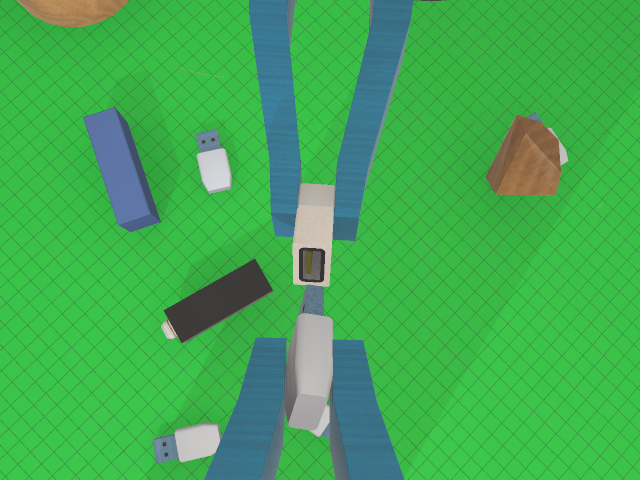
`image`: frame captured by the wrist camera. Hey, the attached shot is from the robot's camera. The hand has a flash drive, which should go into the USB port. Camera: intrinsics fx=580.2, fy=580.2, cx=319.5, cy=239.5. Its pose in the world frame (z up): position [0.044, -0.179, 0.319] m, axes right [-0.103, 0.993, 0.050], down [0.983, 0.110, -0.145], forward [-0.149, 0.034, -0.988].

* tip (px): [310, 301]
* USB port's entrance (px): [311, 265]
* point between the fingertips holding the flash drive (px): [308, 363]
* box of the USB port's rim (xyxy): [302, 250, 321, 280]
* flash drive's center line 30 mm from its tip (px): [307, 397]
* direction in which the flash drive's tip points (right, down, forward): [0.01, -0.62, 0.79]
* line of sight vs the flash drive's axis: 44.2 degrees
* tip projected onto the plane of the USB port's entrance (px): [313, 266]
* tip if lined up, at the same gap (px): [308, 300]

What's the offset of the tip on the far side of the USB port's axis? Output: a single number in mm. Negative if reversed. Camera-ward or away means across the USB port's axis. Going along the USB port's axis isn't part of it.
0

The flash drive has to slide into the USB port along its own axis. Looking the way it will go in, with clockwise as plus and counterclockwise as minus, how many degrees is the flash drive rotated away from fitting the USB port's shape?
+10.8°

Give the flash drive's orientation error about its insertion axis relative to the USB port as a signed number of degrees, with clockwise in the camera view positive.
10.8°

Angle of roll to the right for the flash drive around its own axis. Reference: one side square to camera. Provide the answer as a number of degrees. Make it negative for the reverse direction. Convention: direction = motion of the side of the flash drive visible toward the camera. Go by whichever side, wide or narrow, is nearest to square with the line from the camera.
10.9

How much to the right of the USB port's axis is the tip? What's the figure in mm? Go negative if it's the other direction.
1

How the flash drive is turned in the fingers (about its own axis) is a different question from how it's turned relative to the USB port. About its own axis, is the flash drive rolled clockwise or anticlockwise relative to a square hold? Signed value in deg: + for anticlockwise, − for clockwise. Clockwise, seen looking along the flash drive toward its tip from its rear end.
-10.8

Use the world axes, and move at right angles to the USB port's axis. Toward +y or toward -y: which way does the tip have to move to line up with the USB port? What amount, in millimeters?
-y, 1 mm

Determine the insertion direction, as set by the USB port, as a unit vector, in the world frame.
[-0.84, 0.00, -0.55]

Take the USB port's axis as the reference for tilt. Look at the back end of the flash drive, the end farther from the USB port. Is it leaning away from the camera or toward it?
Toward it

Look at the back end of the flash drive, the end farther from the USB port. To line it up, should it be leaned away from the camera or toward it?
Away

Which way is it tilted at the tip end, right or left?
left

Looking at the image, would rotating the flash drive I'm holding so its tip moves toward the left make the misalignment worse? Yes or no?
Yes

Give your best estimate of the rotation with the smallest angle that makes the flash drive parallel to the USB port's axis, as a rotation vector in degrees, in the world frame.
[1, 10, -2]
